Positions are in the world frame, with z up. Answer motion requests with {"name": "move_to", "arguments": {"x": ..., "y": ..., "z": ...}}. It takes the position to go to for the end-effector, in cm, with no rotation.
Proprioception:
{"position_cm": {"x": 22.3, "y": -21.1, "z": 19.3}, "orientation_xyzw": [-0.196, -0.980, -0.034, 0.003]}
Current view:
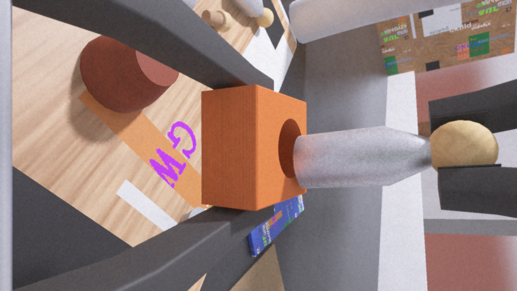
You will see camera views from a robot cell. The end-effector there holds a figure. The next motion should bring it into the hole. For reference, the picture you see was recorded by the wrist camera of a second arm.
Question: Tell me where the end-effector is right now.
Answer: {"x": 22.3, "y": -21.1, "z": 19.3}
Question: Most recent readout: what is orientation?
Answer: [-0.196, -0.980, -0.034, 0.003]
